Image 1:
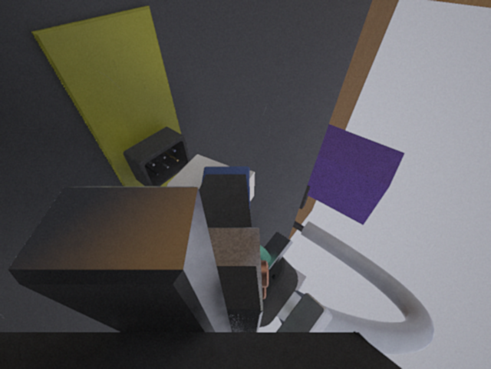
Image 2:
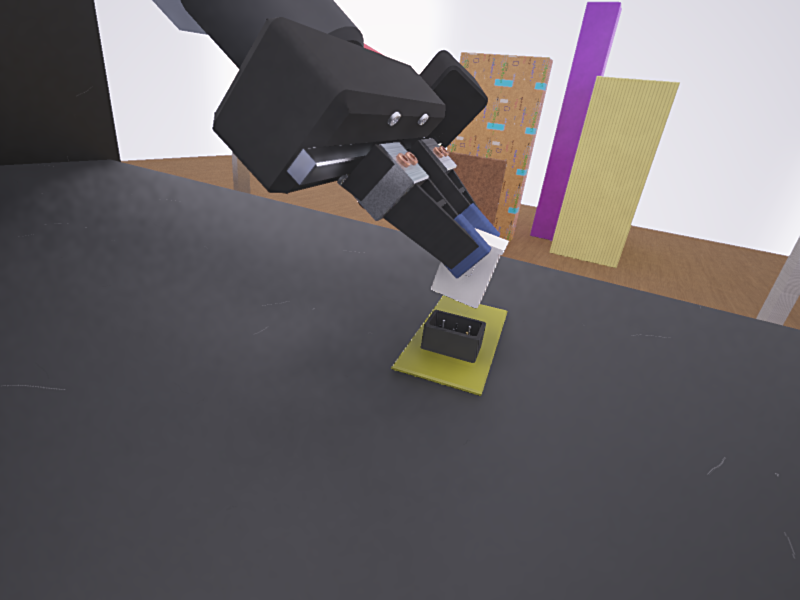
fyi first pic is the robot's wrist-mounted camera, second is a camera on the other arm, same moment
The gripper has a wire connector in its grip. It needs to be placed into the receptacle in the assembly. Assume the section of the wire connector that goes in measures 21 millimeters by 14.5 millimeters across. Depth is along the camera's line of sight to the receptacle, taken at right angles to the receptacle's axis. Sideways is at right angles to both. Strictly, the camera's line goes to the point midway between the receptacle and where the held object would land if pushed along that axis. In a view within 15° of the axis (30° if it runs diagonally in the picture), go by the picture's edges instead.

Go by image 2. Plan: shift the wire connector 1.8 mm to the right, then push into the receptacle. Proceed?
Not yet. Tilt the wire connector's rear end 10° to the left, pivoting on its leading end. Then make that move, and slide it straight in.
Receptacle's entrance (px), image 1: (168, 163)
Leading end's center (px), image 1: (186, 180)
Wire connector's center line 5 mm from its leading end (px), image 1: (195, 184)
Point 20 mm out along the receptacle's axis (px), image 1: (199, 183)
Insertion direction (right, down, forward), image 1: [-0.79, -0.46, 0.41]
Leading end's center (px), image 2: (457, 293)
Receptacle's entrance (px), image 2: (455, 323)
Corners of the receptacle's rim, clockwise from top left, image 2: (437, 311), (482, 322), (476, 336), (428, 324)
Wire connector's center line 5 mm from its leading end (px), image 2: (460, 283)
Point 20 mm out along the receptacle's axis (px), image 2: (463, 281)
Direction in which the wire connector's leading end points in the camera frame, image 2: [-0.27, 0.85, 0.45]
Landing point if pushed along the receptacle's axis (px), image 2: (451, 322)
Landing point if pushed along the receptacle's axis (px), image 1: (165, 166)
